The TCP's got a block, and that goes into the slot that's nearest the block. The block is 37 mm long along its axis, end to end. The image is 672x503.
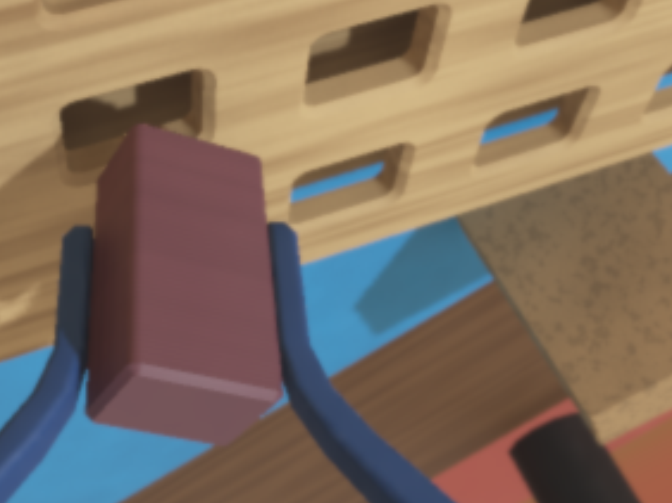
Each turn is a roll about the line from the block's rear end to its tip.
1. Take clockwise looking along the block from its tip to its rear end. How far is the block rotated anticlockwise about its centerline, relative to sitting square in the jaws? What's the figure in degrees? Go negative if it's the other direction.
25
